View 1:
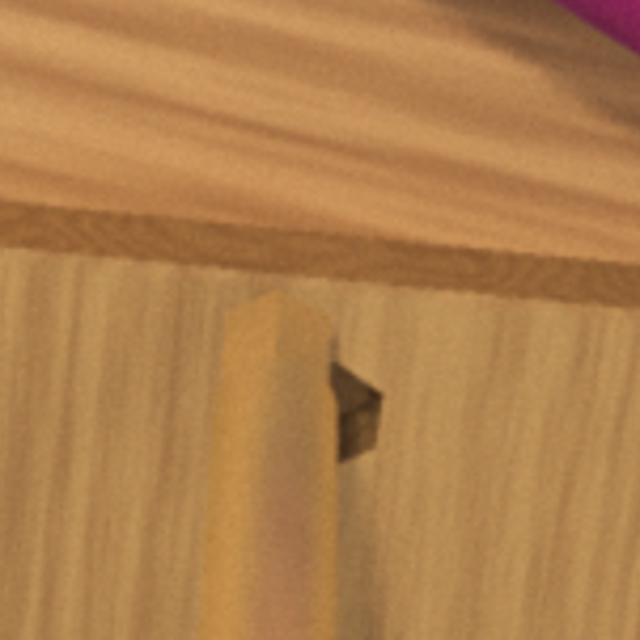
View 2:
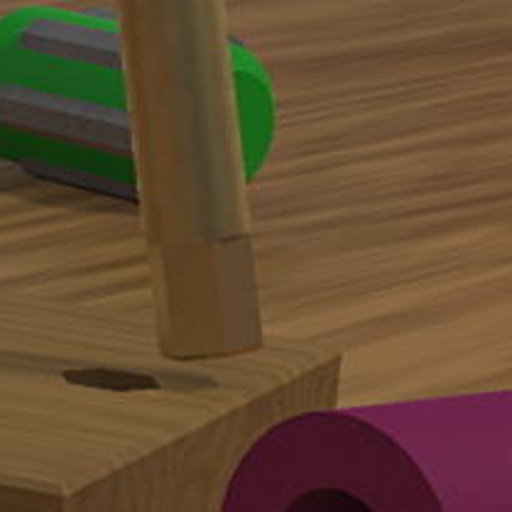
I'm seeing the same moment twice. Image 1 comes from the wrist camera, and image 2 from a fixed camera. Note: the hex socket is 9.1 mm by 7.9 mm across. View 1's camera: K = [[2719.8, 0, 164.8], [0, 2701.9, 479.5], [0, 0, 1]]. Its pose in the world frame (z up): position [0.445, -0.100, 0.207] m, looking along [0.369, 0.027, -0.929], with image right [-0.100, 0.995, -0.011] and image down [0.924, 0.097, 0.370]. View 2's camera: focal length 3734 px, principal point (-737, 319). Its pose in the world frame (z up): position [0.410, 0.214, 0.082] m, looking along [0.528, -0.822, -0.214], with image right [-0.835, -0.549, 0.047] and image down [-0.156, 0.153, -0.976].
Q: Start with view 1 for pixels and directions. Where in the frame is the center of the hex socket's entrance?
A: (328, 416)

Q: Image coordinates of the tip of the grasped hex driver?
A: (277, 336)

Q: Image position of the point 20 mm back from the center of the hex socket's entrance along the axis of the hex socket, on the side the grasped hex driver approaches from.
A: (341, 516)

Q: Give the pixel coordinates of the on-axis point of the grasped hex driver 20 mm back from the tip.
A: (272, 490)

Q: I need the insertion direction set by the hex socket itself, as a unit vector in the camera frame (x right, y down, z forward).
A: [0.01, -0.37, 0.93]

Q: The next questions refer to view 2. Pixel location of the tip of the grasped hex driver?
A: (211, 354)

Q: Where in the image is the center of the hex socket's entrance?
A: (110, 379)

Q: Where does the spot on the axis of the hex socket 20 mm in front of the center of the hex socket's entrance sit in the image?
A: (133, 145)

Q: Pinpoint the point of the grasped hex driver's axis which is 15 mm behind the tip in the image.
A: (190, 177)

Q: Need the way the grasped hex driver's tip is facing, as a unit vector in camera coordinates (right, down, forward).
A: [0.14, 0.99, 0.07]

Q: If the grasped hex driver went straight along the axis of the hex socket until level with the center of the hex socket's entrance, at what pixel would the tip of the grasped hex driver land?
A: (208, 383)

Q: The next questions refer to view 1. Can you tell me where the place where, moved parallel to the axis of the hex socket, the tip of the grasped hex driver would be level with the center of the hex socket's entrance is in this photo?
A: (276, 325)

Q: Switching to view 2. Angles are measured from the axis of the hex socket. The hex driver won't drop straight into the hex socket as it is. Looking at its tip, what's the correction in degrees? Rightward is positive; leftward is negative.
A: -12°

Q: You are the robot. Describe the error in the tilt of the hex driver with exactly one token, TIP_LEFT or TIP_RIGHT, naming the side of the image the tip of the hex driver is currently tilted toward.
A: TIP_RIGHT

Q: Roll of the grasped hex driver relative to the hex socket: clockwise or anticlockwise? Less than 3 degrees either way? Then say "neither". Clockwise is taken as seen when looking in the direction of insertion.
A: Anticlockwise

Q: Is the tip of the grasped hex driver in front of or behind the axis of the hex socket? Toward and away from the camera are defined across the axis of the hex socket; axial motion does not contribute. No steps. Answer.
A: Behind

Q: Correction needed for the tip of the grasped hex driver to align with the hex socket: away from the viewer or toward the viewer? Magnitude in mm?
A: 2 mm toward

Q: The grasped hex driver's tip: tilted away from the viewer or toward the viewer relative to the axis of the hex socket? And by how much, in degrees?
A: 5 degrees toward
